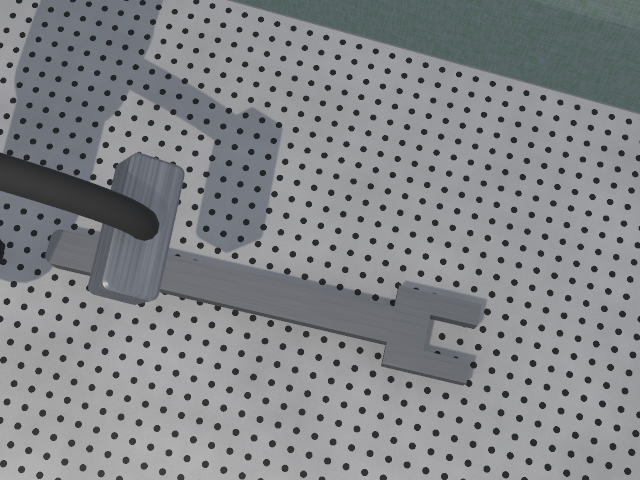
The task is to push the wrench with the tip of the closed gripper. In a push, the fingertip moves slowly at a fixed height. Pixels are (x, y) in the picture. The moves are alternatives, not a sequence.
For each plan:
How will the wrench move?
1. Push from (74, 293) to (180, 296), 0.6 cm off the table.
It slides along with almost no turn.
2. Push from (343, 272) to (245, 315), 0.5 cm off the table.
It slides along with almost no turn.
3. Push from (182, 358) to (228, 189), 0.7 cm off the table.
It slides, and turns clockwise by about 35° (seen from above).
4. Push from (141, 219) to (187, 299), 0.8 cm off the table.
It slides, and turns counterclockwise by about 15° (seen from above).
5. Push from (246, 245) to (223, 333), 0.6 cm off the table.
It slides, and turns counterclockwise by about 20° (seen from above).
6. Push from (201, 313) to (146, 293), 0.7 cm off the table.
It slides along with almost no turn.
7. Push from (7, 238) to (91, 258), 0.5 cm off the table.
It slides along with almost no turn.
